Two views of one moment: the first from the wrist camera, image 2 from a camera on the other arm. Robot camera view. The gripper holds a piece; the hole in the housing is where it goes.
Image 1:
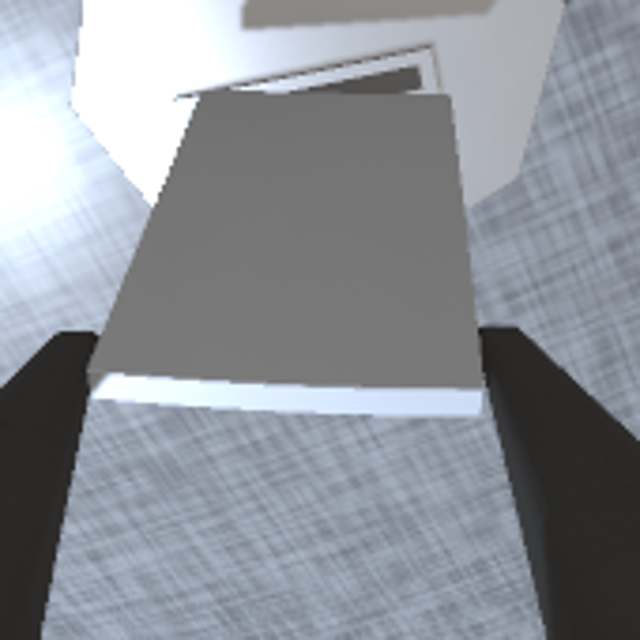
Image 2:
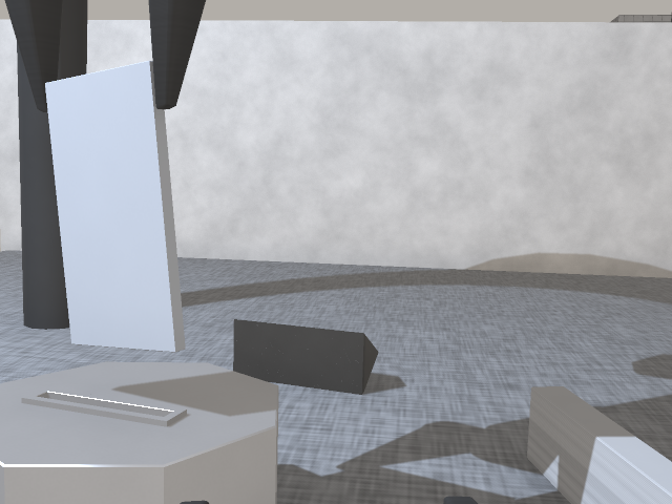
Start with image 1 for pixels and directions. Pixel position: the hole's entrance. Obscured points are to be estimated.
(306, 100)
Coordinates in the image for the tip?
(325, 103)
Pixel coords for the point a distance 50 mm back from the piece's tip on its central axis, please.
(308, 222)
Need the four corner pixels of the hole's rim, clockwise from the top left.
(189, 111), (418, 64), (423, 88), (196, 134)
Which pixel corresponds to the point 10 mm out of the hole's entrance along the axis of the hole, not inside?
(307, 117)
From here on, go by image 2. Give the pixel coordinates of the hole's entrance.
(103, 403)
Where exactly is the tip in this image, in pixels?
(126, 346)
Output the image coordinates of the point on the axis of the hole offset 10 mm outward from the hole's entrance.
(102, 376)
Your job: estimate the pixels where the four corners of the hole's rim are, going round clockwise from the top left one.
(35, 396), (47, 391), (173, 411), (163, 416)
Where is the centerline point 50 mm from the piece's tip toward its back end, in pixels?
(112, 208)
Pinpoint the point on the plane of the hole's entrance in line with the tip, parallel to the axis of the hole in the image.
(126, 399)
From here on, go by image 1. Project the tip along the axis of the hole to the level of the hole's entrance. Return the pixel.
(322, 69)
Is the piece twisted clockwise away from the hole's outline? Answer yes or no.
Yes
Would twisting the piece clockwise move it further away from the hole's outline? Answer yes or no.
Yes
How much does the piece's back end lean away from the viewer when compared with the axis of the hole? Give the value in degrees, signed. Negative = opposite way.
0.9
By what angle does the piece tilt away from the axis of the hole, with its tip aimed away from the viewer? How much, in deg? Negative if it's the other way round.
-0.9
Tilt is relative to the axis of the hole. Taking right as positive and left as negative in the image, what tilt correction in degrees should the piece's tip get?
-5.7°
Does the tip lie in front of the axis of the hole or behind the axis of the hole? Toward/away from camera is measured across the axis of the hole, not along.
in front
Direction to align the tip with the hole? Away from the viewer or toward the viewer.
away
